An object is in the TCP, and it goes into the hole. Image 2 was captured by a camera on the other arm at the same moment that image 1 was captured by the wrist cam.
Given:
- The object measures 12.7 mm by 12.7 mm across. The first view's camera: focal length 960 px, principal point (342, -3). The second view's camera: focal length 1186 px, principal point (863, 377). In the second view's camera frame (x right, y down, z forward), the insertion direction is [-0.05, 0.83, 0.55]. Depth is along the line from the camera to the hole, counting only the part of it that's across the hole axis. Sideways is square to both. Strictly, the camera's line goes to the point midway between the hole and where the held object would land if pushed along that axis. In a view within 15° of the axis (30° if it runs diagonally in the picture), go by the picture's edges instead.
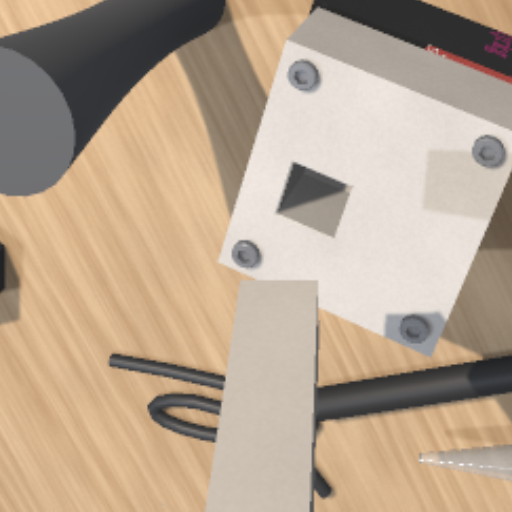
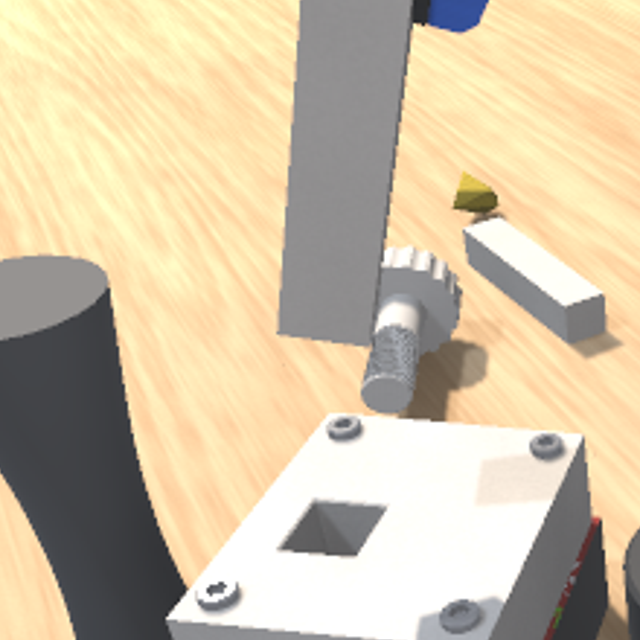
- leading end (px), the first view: (280, 311)
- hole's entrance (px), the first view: (313, 201)
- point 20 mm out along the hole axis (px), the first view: (282, 253)
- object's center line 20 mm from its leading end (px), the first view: (272, 403)
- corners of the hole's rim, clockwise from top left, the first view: (293, 163), (351, 188), (333, 239), (276, 214)
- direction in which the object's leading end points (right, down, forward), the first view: [0.00, -0.37, 0.93]
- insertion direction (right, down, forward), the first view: [0.27, -0.29, 0.92]
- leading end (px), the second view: (329, 317)
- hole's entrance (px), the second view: (334, 526)
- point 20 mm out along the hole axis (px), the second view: (309, 432)
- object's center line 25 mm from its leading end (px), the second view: (343, 176)
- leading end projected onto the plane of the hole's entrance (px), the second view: (375, 515)
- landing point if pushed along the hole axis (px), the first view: (343, 196)

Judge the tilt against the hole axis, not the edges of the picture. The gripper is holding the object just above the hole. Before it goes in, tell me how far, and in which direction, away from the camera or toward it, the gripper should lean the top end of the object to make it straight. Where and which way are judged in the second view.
8.5 degrees, away from the camera

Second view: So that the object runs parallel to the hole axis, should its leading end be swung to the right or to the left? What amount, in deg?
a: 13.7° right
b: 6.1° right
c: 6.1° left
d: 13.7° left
a

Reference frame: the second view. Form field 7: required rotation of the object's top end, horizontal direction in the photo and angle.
Left, 13.7°

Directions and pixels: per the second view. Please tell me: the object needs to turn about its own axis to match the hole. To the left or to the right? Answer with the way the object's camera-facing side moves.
left

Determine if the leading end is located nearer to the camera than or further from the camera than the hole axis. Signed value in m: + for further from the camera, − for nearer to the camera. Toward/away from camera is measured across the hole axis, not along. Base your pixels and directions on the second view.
0.000

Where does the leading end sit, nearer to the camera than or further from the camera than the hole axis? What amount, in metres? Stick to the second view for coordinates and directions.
0.000 m
